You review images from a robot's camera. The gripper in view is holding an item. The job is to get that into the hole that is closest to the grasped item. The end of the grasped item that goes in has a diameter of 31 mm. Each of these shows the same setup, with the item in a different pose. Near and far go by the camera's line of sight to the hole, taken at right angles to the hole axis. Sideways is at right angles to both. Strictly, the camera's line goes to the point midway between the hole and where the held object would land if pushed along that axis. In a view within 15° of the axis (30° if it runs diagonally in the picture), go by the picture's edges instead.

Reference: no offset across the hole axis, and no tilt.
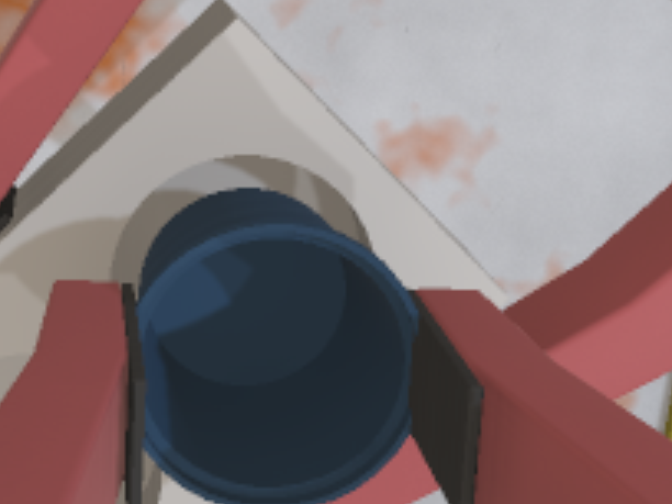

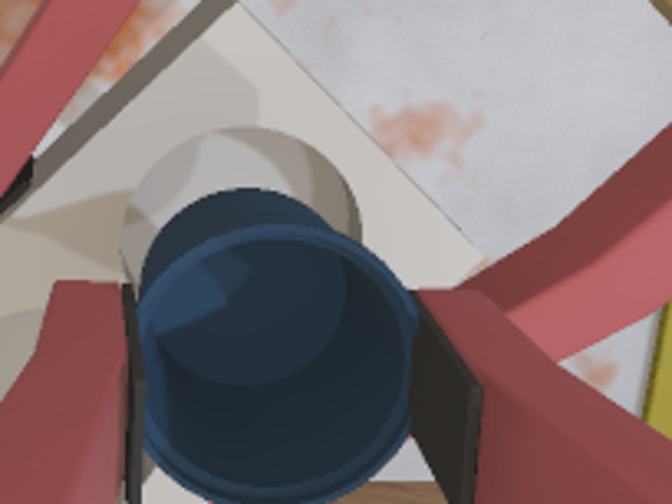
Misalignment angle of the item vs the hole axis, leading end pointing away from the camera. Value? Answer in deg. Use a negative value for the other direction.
0
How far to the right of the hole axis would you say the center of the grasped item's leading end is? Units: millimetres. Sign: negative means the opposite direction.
-2.0
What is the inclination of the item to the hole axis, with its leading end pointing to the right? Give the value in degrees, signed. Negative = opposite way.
0
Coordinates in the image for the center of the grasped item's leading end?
[245, 289]
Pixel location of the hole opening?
[241, 244]
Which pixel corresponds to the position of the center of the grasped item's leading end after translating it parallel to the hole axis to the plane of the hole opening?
[227, 239]
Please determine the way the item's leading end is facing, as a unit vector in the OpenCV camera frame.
[0.00, -0.18, 0.98]
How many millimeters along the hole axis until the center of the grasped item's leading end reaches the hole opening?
21.6 mm

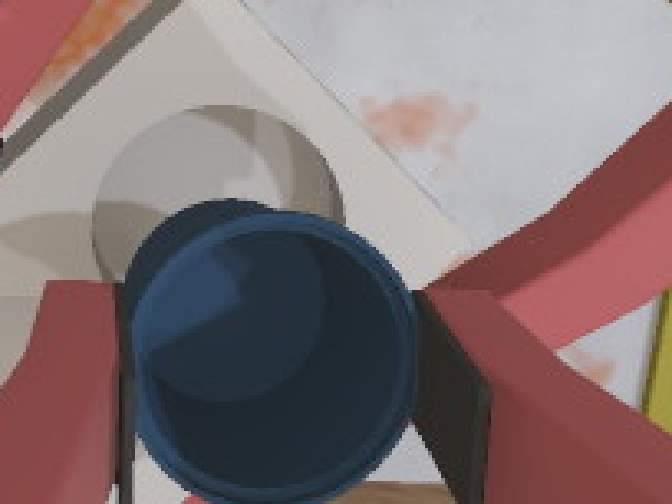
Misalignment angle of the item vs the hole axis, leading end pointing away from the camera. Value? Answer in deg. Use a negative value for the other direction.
4
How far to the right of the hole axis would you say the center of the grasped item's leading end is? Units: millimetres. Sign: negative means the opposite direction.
-2.3
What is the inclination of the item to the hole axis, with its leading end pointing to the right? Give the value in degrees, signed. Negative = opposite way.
-7
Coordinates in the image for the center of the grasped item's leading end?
[226, 302]
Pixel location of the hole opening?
[218, 228]
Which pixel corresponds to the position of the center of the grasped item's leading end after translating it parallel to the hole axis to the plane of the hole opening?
[216, 271]
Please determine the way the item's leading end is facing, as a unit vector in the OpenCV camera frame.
[-0.11, -0.08, 0.99]
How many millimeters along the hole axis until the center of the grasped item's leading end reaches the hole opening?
12.9 mm

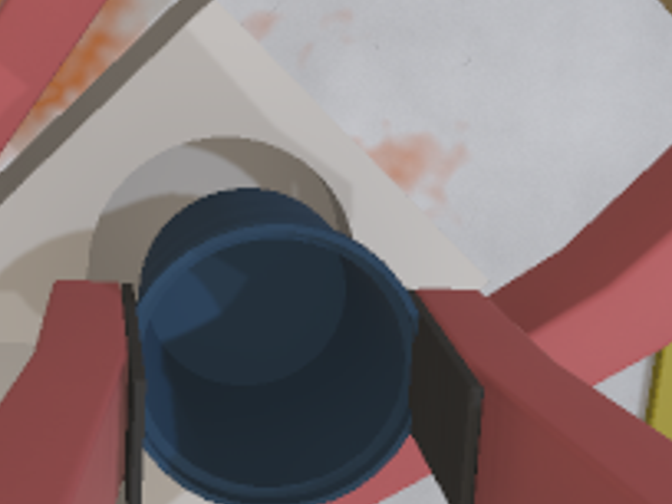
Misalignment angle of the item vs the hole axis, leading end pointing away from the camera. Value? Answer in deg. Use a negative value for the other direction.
-2
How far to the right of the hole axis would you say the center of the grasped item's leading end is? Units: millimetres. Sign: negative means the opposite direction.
1.7
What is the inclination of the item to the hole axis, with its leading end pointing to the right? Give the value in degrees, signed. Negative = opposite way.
2
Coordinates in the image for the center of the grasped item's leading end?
[245, 289]
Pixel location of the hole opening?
[222, 268]
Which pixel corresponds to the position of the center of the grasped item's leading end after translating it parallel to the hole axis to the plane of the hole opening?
[244, 287]
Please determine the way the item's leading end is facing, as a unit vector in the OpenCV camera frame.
[0.00, -0.18, 0.98]
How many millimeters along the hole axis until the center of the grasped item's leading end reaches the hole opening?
0.9 mm

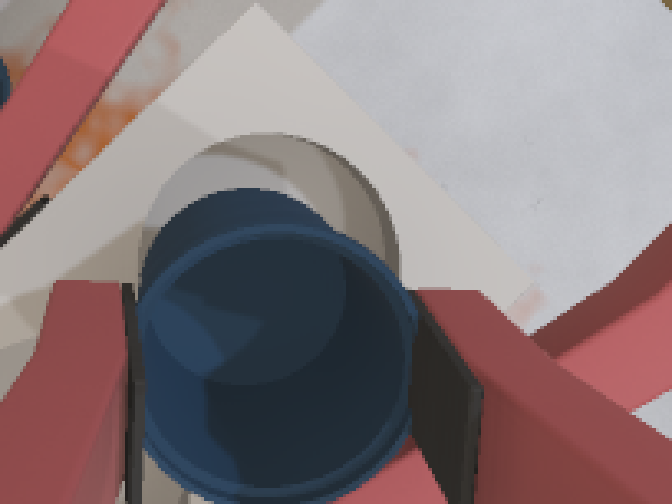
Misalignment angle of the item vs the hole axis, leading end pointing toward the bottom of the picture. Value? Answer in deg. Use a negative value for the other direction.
-15
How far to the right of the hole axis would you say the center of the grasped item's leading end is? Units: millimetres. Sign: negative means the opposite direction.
-4.2
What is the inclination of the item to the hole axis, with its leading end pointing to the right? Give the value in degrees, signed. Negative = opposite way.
-2
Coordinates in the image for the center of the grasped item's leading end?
[245, 289]
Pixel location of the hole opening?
[268, 263]
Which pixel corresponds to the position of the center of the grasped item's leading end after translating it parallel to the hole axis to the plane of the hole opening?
[241, 284]
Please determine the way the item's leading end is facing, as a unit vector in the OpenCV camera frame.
[0.00, -0.18, 0.98]
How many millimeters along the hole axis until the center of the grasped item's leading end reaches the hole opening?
Unclear from nearly end-on: about 0 to 12 mm. A look from the side would settle it.

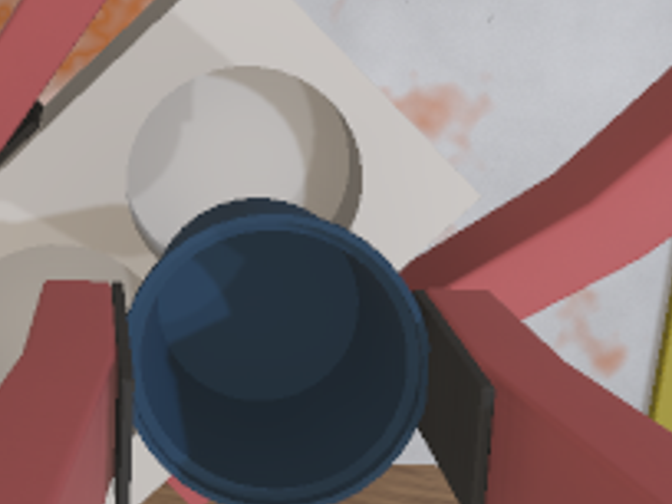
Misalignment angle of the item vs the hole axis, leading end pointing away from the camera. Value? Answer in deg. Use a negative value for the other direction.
5
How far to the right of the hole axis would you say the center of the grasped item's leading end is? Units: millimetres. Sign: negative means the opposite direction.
-5.0
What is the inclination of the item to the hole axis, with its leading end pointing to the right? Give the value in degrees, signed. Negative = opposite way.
1
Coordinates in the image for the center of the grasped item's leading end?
[257, 302]
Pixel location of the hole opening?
[244, 182]
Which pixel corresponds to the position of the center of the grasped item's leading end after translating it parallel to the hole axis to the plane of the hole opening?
[235, 240]
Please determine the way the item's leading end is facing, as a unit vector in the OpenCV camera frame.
[0.06, -0.09, 0.99]
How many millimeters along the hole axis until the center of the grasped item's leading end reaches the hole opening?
28.8 mm

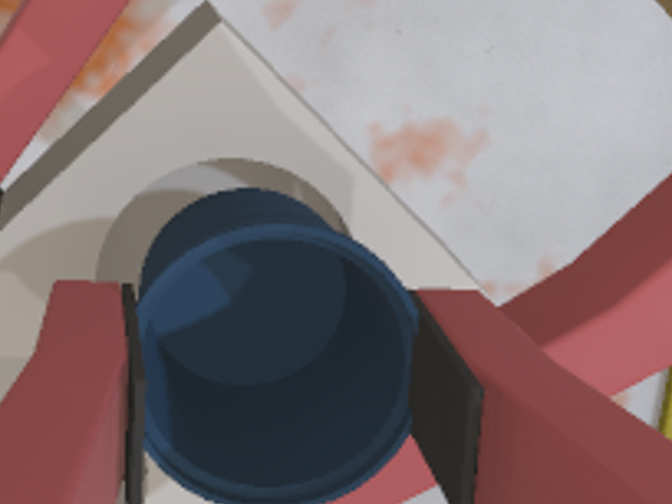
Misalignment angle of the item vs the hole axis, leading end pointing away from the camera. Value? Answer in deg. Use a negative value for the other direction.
0
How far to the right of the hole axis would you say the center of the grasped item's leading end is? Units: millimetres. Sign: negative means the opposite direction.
2.3
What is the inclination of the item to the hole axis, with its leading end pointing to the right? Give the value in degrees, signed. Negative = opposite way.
0
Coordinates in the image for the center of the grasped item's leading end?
[245, 289]
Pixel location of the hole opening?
[227, 287]
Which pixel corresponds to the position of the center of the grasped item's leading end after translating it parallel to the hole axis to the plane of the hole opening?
[242, 283]
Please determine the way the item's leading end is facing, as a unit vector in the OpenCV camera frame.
[0.00, -0.18, 0.98]
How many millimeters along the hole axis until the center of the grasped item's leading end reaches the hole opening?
2.5 mm

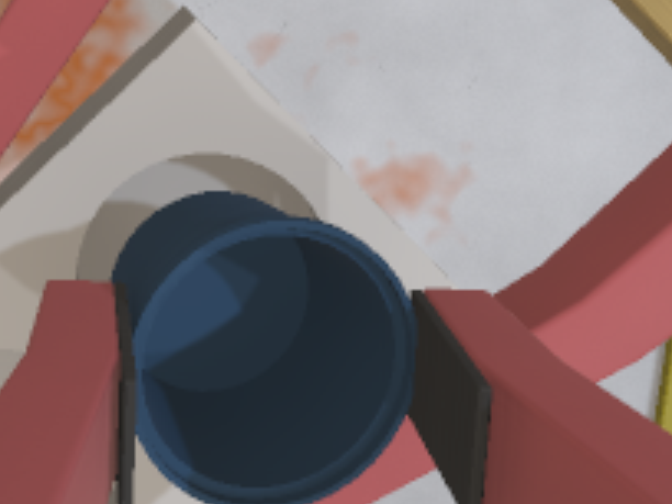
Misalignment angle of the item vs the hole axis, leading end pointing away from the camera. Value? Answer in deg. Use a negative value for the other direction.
-5
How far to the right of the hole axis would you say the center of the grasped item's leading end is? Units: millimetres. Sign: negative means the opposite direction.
0.2
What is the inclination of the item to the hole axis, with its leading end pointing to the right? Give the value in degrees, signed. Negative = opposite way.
-9
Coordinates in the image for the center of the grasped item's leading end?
[211, 294]
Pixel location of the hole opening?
[205, 280]
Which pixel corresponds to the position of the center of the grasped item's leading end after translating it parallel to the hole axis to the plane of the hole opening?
[205, 276]
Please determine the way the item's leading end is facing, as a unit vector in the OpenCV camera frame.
[-0.19, -0.15, 0.97]
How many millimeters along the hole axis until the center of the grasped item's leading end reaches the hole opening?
8.3 mm
